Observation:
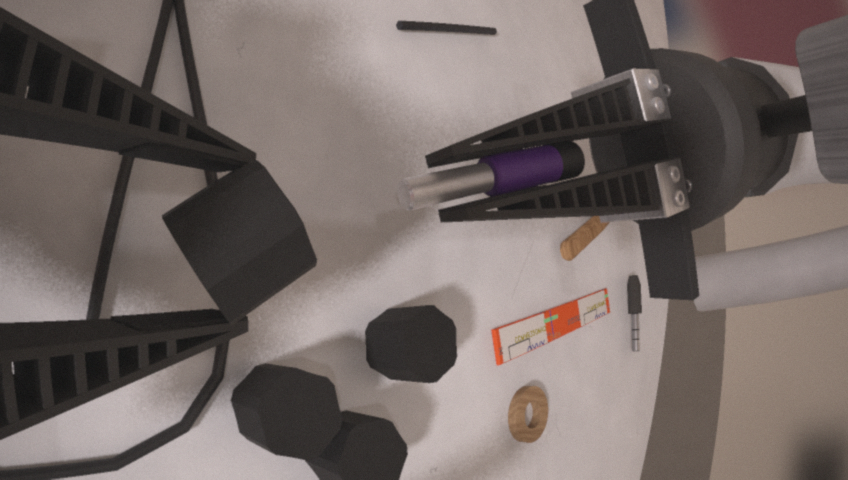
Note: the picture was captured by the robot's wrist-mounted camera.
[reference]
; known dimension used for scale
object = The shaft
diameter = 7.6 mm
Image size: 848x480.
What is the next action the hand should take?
Swing the held dial's back end 19° up in the image, pivoting on its leading end. Shift the held dial 2.5 mm down in the image and 3.9 mm closer to the camera. Then guide it straight on.

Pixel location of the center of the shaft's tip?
[403, 195]

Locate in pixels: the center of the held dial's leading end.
[280, 212]

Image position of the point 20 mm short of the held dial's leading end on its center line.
[203, 263]

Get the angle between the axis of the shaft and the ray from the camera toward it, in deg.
64°

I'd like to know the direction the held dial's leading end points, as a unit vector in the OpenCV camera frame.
[0.73, -0.54, 0.41]

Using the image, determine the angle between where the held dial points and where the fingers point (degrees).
47°

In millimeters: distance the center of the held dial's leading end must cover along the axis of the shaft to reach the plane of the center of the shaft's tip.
27.9 mm

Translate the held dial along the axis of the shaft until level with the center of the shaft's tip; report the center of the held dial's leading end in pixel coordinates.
[394, 186]

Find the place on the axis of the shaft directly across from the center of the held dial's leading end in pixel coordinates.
[286, 223]

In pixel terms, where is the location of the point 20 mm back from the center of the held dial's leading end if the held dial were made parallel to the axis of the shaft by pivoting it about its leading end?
[191, 234]
